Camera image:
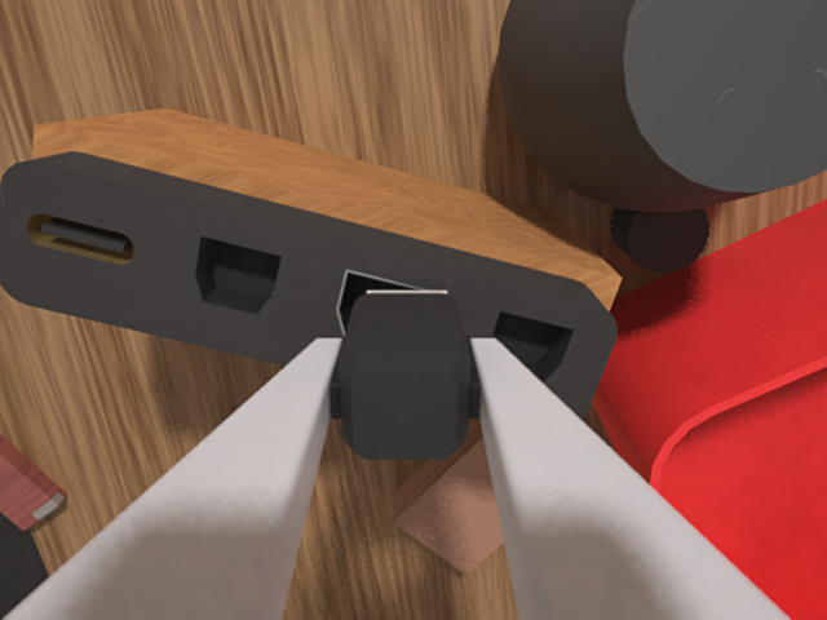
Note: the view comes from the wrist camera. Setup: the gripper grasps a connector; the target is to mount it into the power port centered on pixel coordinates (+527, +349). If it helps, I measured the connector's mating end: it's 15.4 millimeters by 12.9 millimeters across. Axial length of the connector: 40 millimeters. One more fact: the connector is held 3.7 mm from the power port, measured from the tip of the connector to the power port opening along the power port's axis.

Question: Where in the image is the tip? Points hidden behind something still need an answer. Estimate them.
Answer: (407, 321)
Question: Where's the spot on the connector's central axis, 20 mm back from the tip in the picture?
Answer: (405, 360)
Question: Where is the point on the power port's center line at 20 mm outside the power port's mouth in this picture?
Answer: (545, 394)
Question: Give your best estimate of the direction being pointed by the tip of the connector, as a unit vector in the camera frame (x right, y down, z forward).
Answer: [0.00, -0.31, 0.95]
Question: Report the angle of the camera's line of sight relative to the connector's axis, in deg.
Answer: 19°
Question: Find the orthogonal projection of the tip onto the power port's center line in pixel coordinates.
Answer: (530, 356)
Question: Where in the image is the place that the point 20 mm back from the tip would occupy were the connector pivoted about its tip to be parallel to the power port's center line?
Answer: (406, 364)
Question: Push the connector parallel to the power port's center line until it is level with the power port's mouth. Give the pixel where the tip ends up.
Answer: (407, 315)
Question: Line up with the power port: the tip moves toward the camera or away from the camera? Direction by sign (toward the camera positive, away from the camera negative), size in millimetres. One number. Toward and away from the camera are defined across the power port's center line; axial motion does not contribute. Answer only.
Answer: -12.9
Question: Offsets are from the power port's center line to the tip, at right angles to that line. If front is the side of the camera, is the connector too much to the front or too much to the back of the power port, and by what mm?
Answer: Too much to the front, 12.9 mm.
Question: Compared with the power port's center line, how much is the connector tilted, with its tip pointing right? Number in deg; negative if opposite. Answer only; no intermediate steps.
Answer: 0
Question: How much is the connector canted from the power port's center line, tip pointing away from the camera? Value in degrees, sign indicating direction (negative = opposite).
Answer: 2
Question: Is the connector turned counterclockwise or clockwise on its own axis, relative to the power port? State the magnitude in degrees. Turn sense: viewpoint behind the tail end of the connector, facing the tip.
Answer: Counterclockwise, 15°
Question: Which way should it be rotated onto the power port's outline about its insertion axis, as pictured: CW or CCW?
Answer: CW
